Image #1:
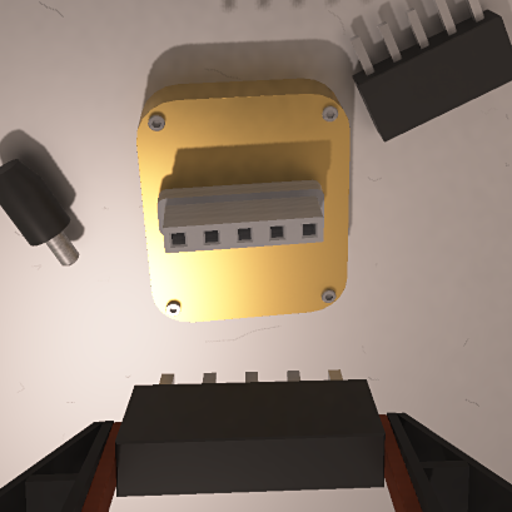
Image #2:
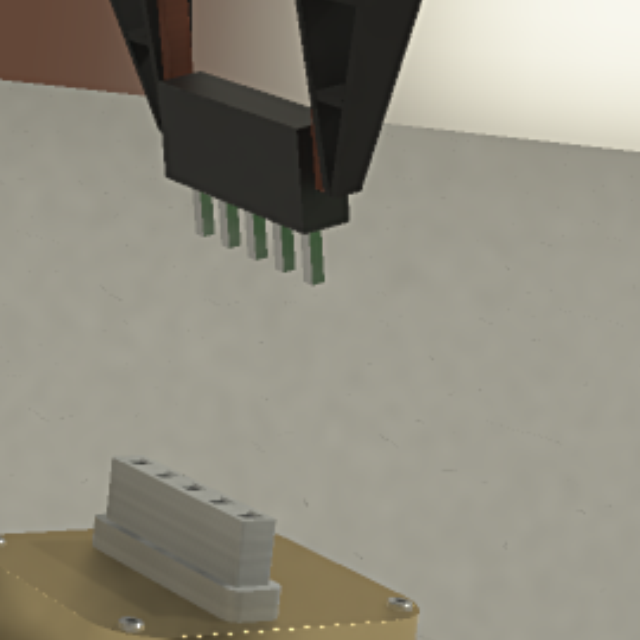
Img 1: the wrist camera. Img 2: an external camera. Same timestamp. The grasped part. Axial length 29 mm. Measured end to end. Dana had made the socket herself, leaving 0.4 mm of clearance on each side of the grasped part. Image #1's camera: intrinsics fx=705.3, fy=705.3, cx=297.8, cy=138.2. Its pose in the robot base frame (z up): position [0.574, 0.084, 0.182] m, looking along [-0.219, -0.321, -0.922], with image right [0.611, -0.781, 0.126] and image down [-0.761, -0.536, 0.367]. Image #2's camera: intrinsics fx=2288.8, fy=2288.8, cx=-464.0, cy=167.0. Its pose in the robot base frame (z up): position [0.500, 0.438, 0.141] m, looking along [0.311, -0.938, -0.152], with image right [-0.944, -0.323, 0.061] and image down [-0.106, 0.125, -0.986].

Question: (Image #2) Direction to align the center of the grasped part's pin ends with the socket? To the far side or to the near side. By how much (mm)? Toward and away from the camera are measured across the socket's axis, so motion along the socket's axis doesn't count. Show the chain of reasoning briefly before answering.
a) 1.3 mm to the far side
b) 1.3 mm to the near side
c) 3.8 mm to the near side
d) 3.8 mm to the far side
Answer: Image #2: leading end at [257, 257], socket at [190, 486]
Image #1: leading end at [251, 377], socket at [244, 235]
Let g be the gap along the axis, d the offset away from image #2's camera, and s the offset to the right in image #2
s ≈ 7.0 mm
In image #2 it looks 41.3 mm out along the axis: 0.97 g + 0.26 d = 41.3
In image #1 it looks -1.8 mm across the axis (right is positive): 0.75 d - 0.66 s = -1.8
Solving: g = 41.6 mm, d = 3.8 mm
Final answer: c

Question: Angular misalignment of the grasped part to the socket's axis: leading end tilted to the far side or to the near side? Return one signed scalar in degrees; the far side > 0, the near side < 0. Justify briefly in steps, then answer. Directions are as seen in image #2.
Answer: If it were straight, the grasped part would be seen about 81° from end-on
It's seen about 69° from end-on
Its rear end leans 81 - 69 = 12° to the near side, so its leading end points to the far side
Final answer: 12

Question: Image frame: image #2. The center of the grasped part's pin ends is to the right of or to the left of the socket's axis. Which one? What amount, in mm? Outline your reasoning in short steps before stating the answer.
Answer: Leading end at [257, 257], socket at [190, 486]
Gap along the axis ≈ 41.7 mm
Pushed straight in, it lands at [232, 487]
Its miss has a component of 41.3 px right
Scale that way ≈ 5.89 px/mm
Offset = 41.3 / 5.89 = 7.0 mm
Final answer: right, 7.0 mm

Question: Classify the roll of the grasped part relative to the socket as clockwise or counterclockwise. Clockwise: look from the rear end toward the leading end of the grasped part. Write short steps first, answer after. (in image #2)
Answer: Across its leading end, its midline runs from [251, 258] to [263, 255]
Matched to the socket, that would run from [252, 258] to [263, 255]
So it's rolled about 2° clockwise
Final answer: clockwise

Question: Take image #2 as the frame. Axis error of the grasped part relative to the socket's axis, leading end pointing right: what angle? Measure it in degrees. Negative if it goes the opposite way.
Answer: 9
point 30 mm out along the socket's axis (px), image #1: [253, 307]
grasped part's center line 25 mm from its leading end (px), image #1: [251, 450]
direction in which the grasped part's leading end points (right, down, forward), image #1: [-0.07, -0.13, 0.99]
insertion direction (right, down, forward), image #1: [-0.13, -0.37, 0.92]
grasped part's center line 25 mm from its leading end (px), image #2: [247, 121]
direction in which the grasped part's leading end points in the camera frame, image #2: [0.16, 0.95, 0.28]
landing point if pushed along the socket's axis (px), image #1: [240, 263]

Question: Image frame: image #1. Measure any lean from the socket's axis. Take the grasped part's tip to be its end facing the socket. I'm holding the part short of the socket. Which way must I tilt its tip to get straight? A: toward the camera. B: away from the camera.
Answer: A
